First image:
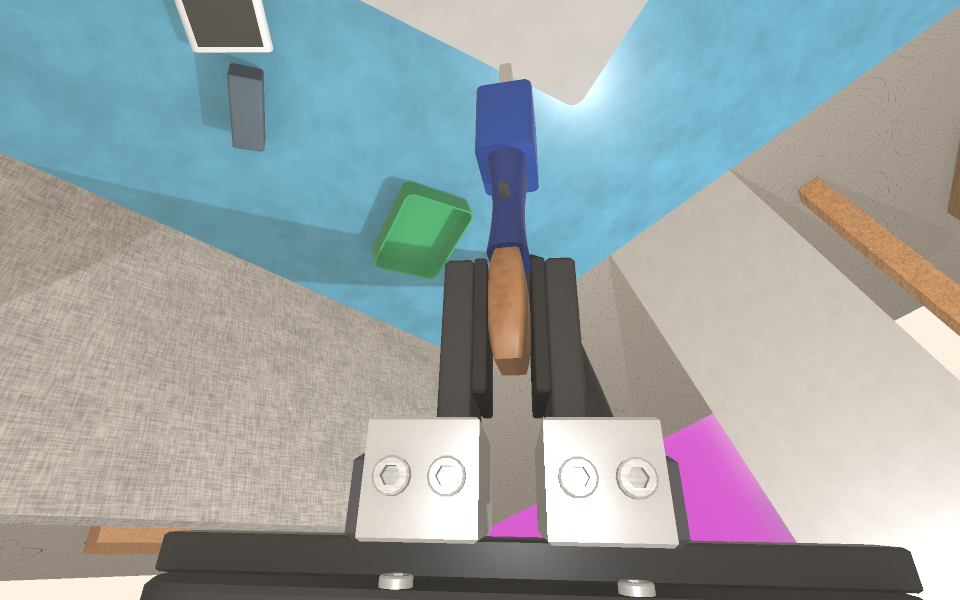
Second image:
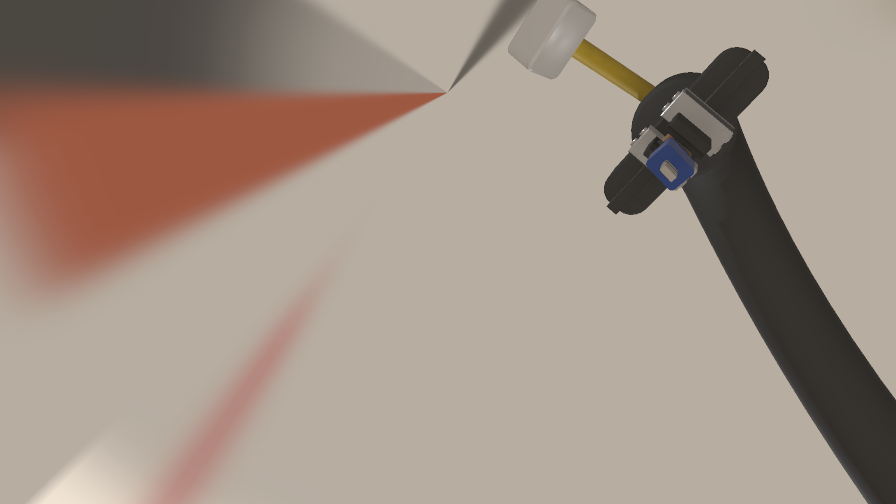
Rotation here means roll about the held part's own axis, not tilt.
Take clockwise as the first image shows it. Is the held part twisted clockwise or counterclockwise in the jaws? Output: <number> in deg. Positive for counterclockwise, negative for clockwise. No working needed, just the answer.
6
